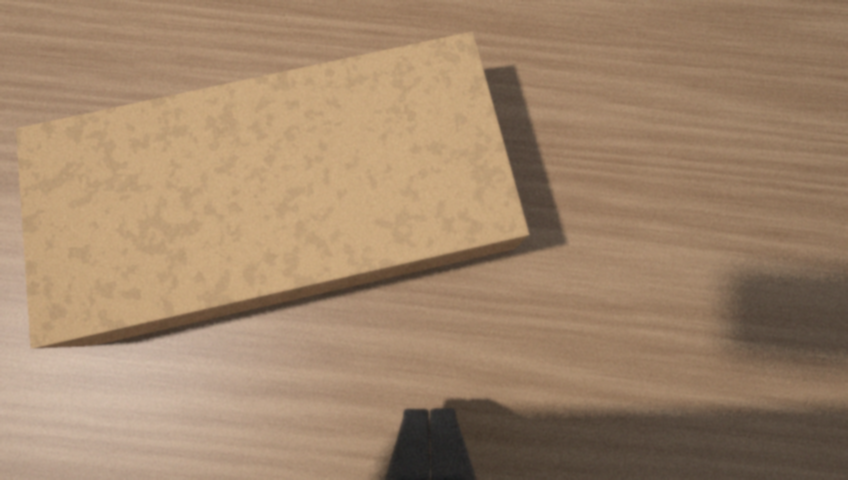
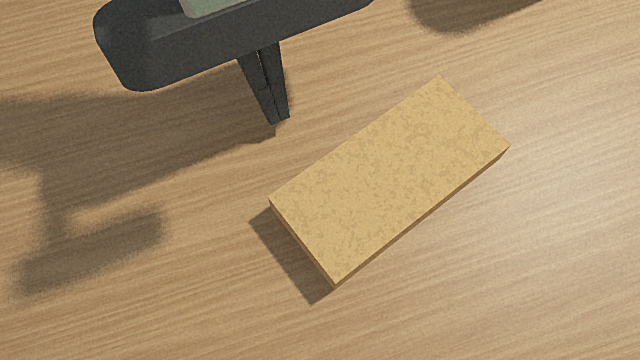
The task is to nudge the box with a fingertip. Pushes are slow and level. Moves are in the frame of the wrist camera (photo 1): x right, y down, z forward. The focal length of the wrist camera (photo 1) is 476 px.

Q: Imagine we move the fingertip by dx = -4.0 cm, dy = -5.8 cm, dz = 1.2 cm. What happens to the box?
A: It slides along with almost no turn.
